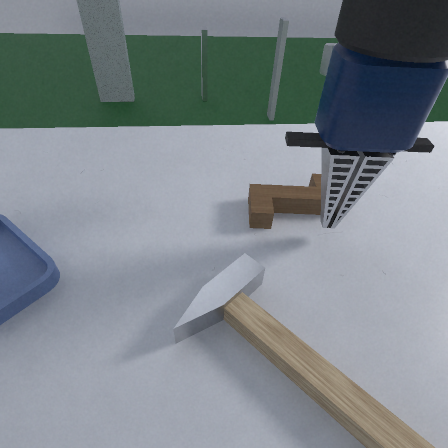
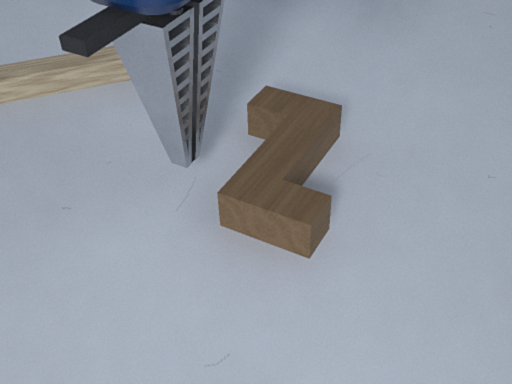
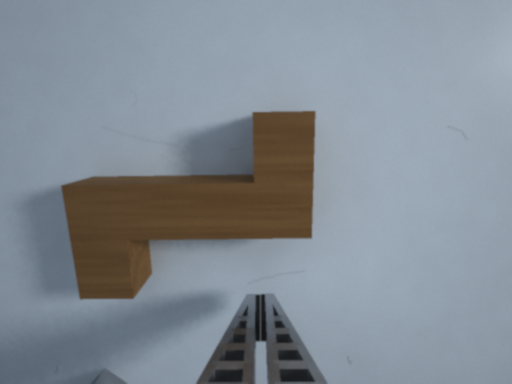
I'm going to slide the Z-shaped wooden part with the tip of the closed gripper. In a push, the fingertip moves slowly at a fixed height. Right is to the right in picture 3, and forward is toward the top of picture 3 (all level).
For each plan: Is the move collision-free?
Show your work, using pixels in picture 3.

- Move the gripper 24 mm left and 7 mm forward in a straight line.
Path of the gripper's tip: (260, 303) to (199, 287)
Height above the table: 14 mm to 14 mm
Nothing is in the way.
Answer: Yes.
